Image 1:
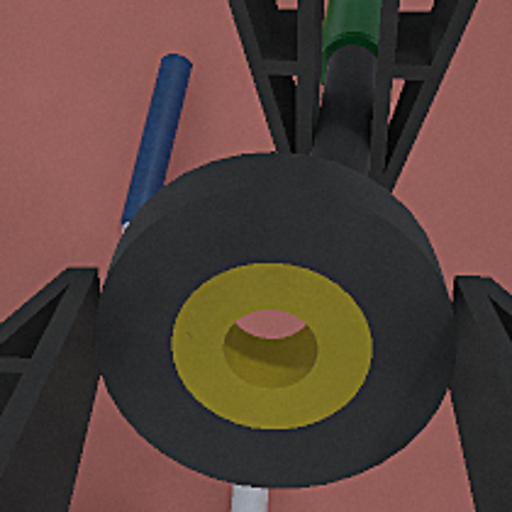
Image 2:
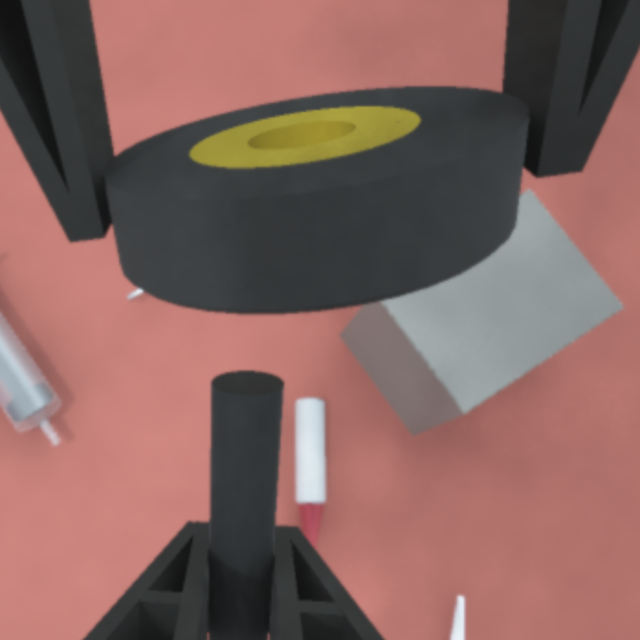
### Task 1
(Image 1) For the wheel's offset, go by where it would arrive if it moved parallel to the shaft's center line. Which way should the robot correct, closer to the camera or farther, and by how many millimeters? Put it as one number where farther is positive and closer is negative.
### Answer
+3.9 mm
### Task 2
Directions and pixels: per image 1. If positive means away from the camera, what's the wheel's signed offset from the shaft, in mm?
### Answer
-3.9 mm
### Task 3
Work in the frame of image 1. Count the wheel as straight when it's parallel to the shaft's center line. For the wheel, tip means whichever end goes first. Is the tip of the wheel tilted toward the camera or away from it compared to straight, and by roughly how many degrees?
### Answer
Away from the camera, 10°
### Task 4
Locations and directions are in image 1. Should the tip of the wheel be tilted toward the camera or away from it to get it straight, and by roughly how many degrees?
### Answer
Toward the camera, 10°
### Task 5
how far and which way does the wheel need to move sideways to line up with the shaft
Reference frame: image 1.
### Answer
5.6 mm right
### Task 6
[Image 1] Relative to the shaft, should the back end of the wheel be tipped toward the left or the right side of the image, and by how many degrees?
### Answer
Toward the left side, 6 degrees
